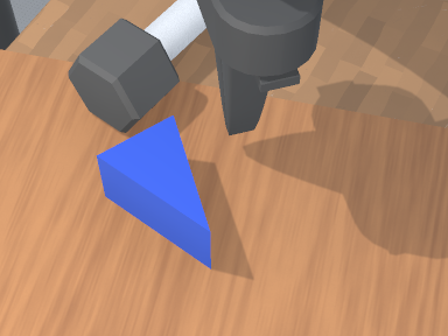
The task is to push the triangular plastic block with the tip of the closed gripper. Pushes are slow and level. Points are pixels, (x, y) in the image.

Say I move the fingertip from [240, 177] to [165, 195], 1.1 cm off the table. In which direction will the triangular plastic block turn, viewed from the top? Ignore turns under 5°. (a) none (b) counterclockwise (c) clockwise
a

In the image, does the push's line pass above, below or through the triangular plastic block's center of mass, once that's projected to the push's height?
Through it
